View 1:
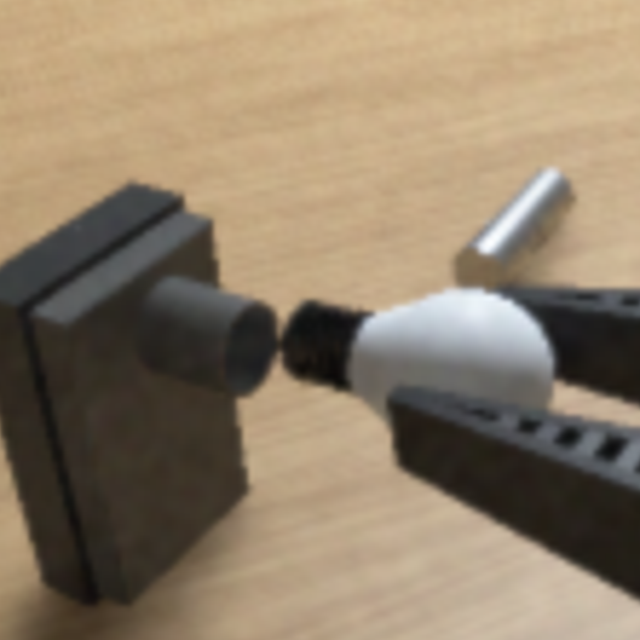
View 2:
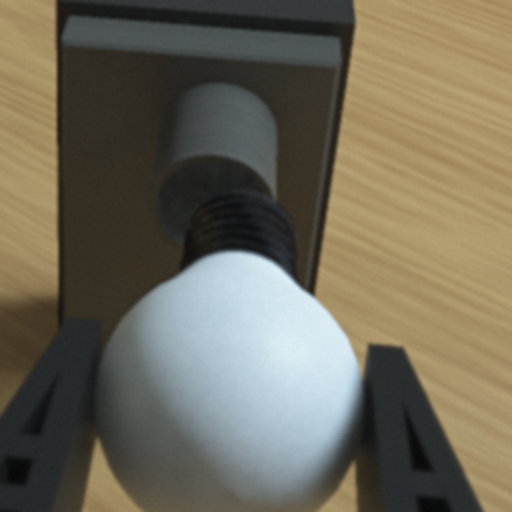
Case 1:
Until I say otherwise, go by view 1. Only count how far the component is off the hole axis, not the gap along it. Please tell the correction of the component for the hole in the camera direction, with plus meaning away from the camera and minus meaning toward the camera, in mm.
-2 mm
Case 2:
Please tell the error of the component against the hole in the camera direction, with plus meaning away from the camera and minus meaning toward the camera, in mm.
+2 mm
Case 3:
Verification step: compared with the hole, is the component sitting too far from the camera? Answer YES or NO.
YES
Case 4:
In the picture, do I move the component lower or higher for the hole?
Move it lower in the picture.
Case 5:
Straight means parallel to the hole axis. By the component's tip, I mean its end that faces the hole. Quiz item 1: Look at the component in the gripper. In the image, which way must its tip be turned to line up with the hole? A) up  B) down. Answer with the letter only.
A
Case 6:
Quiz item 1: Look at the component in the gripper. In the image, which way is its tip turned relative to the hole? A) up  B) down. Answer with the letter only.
B
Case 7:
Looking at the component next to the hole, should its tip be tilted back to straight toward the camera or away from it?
Its tip should be tilted back toward the camera.
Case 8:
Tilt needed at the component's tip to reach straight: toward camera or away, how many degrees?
Toward, 3°
